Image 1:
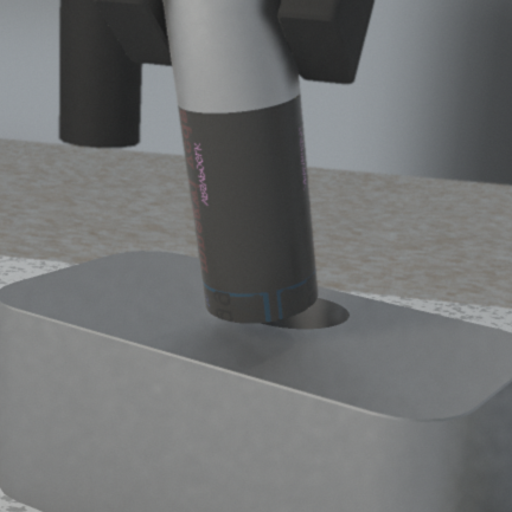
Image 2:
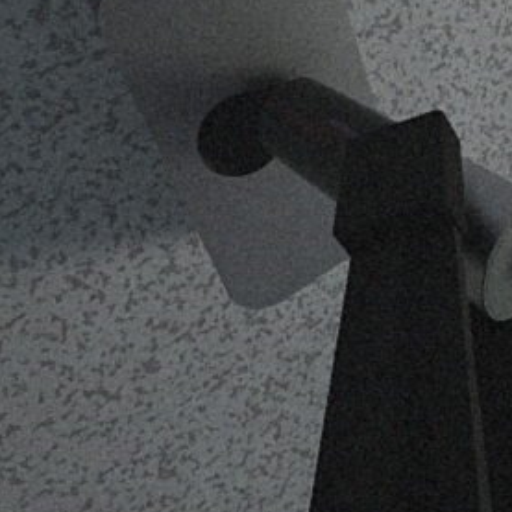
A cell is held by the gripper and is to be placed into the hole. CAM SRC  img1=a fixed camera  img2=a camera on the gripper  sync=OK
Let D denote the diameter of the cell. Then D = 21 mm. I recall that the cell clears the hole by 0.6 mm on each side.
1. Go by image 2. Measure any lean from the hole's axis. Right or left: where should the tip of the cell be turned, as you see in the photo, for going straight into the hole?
right
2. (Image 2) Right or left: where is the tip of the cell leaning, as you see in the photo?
left
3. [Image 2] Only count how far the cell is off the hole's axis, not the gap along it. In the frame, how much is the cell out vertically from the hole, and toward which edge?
3.8 mm, toward the top edge
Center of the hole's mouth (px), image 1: [293, 310]
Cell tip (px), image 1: [262, 300]
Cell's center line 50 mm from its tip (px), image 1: [230, 25]
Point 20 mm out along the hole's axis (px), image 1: [300, 211]
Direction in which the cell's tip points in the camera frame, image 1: [0.09, 0.89, 0.44]
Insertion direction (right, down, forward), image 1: [-0.07, 0.94, 0.33]
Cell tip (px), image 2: [295, 117]
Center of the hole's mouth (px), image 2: [243, 135]
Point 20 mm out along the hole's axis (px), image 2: [270, 170]
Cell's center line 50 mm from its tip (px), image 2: [439, 207]
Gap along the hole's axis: 5.0 mm
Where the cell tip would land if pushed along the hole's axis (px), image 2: [288, 110]
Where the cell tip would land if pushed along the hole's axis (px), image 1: [260, 326]
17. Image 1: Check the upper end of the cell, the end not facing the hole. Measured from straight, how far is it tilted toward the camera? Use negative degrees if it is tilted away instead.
7°
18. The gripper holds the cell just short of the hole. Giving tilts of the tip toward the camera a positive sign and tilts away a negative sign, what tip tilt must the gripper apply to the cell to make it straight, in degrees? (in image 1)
+7°
